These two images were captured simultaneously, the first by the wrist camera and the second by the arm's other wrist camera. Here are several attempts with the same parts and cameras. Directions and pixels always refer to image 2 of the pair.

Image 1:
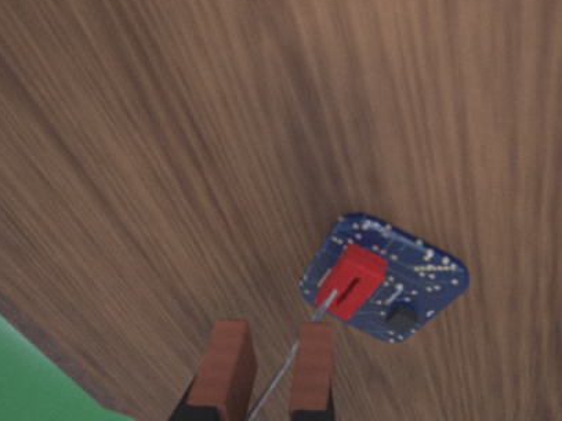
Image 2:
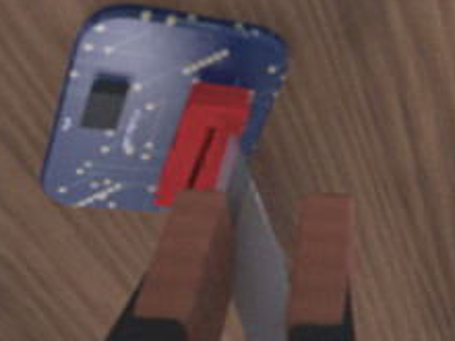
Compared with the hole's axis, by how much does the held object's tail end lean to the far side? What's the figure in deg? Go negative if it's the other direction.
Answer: -10
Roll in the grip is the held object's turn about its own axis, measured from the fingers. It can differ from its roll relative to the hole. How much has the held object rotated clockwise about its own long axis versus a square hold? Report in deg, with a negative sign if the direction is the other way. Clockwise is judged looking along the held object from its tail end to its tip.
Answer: 19
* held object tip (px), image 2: (221, 173)

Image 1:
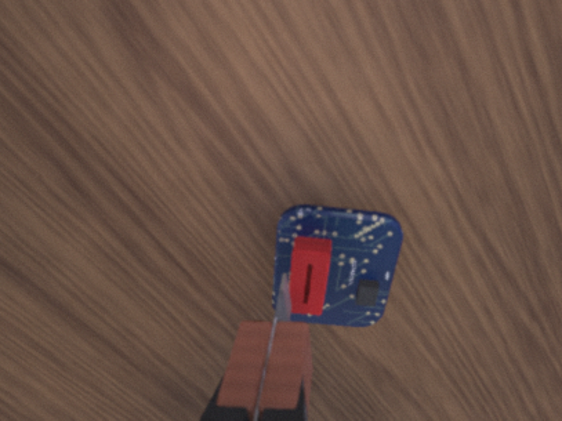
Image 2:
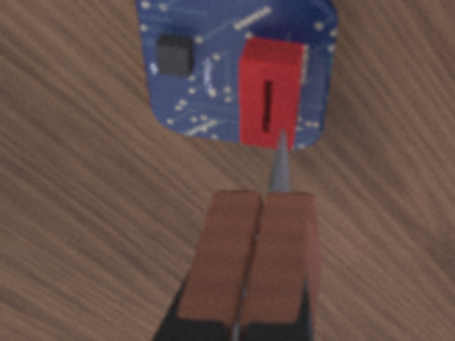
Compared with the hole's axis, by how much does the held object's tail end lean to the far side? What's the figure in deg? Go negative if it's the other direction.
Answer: -8
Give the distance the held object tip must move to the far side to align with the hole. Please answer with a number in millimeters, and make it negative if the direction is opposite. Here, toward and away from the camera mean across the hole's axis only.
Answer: -4
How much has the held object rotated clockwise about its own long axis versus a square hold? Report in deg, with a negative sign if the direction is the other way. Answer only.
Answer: 0
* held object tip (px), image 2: (286, 161)

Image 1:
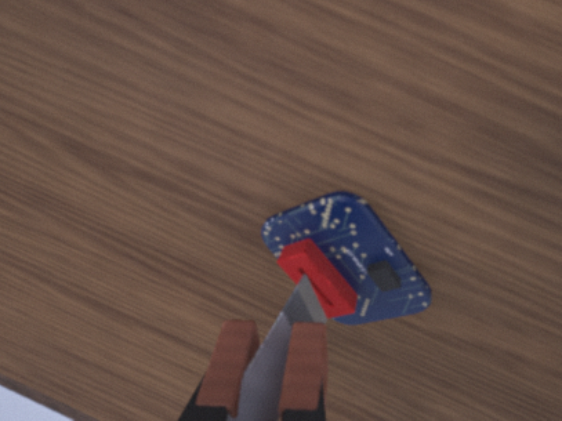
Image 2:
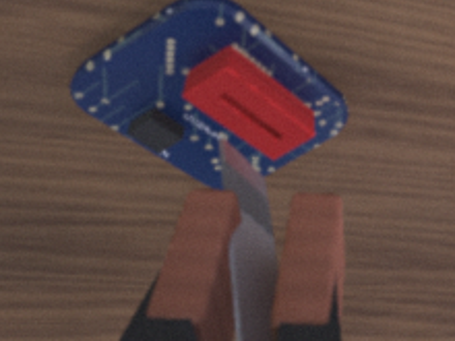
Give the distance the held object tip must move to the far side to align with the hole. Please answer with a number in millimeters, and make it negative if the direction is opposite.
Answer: -4
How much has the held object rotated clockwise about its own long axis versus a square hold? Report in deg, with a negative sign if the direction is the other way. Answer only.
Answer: -21
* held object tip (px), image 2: (242, 160)
